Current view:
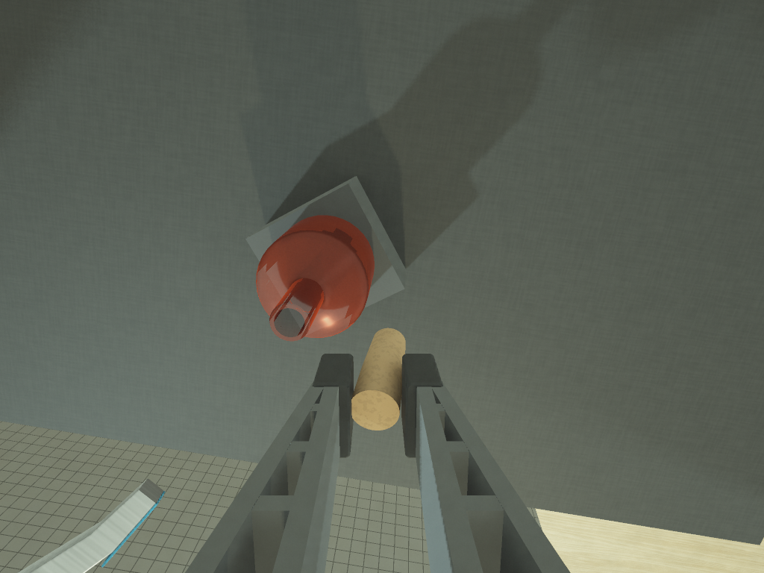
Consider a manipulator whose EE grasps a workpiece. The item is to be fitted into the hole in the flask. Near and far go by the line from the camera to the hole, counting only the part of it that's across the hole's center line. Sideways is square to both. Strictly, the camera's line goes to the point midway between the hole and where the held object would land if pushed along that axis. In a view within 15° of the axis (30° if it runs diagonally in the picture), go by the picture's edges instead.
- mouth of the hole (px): (289, 322)
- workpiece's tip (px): (389, 342)
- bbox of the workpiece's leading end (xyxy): [373, 328, 405, 356]
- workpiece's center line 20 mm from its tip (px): (380, 382)
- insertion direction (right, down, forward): [0.07, -0.32, 0.95]
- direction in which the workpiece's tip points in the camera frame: [0.14, -0.43, 0.89]
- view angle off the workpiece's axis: 33°
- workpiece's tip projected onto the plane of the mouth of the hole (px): (393, 298)
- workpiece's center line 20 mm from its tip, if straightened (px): (385, 374)
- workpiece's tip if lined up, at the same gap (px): (259, 371)
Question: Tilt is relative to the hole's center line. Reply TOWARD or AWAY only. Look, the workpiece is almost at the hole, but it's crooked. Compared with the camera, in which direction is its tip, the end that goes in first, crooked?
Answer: TOWARD
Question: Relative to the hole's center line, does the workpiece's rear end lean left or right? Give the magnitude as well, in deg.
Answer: 1° left
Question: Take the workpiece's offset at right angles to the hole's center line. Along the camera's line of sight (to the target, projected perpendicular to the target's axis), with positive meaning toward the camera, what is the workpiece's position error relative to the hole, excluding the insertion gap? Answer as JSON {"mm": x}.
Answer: {"mm": 24.9}
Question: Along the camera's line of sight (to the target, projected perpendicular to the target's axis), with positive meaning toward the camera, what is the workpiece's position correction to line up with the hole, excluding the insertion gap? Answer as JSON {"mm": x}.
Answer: {"mm": -24.9}
